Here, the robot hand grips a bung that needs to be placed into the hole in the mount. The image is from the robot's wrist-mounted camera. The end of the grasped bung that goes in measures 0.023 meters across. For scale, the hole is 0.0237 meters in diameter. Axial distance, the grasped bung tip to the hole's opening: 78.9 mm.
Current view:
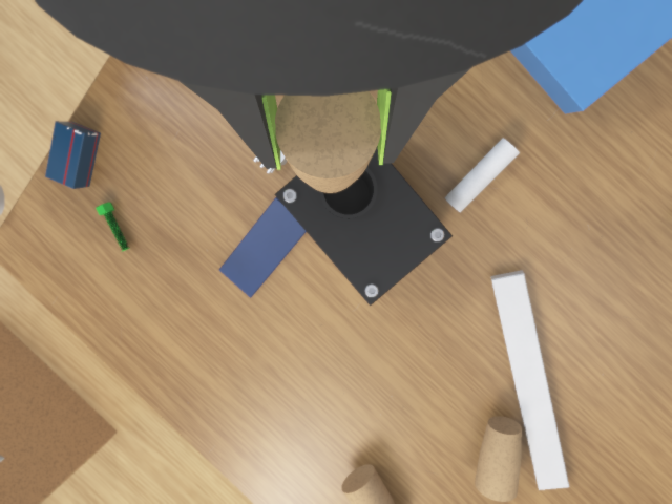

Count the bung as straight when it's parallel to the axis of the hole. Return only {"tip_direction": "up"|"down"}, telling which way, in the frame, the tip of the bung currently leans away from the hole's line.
{"tip_direction": "down"}

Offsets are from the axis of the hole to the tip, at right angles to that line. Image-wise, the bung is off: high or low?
High

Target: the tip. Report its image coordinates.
[329, 163]

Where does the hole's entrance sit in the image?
[348, 189]

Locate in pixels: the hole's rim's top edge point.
[348, 164]

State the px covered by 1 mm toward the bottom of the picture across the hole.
2.1

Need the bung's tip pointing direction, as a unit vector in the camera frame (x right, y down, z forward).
[0.00, 0.03, 1.00]

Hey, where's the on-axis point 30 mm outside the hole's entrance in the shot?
[349, 184]

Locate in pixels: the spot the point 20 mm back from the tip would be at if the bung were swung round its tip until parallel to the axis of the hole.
[328, 154]
